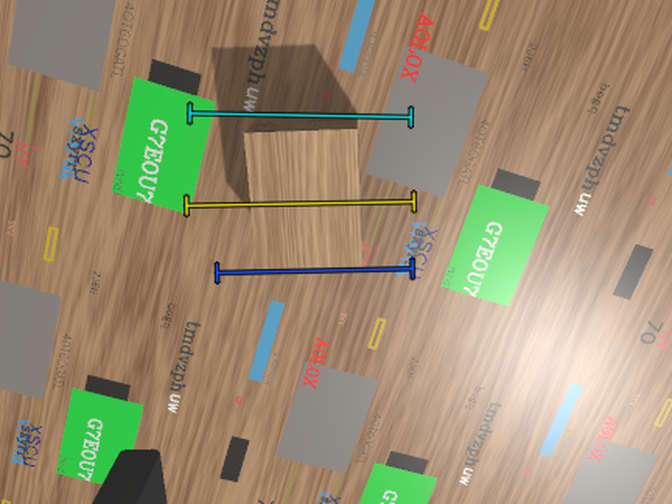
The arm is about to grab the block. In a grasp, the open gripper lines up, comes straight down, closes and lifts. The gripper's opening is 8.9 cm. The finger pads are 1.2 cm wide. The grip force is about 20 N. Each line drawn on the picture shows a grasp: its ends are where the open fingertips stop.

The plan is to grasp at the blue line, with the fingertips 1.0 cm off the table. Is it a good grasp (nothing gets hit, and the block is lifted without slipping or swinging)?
No.
